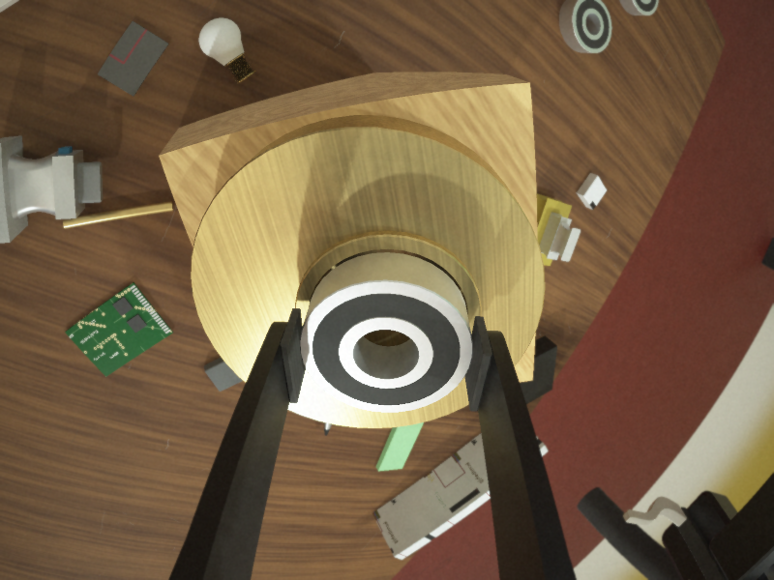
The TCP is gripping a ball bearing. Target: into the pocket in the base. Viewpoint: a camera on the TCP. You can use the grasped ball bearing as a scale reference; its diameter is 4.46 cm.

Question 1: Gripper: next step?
It's lined up and straight, so slide it straight in.
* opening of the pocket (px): (387, 320)
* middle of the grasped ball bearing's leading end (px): (387, 323)
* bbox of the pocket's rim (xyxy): [308, 249, 467, 377]
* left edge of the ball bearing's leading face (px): (309, 319)
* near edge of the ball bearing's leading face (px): (390, 252)
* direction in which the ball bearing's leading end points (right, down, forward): [0.04, -0.54, 0.84]
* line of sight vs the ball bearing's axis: 37 deg
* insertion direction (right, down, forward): [0.03, -0.54, 0.84]
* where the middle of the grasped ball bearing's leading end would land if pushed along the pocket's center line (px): (387, 321)
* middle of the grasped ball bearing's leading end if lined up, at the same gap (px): (387, 322)
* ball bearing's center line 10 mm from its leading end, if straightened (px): (386, 346)
